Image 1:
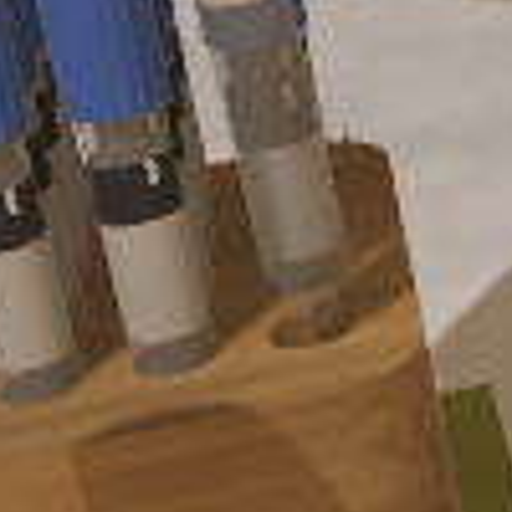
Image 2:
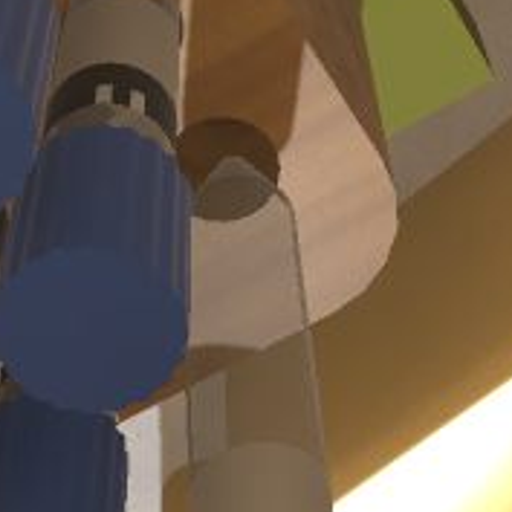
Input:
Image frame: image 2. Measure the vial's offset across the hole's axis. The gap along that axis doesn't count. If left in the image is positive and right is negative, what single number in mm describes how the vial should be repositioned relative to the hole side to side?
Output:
+0.9 mm
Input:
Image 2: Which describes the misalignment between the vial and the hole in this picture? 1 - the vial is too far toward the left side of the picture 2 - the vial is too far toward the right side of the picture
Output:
2
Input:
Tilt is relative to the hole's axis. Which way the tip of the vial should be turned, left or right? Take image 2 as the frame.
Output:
It should be turned to the right.
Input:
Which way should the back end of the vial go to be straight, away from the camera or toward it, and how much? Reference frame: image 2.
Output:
Toward the camera, 5 degrees.
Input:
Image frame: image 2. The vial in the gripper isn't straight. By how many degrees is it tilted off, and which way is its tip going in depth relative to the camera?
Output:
5°, tip toward the camera
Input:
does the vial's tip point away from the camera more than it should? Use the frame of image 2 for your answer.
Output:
no
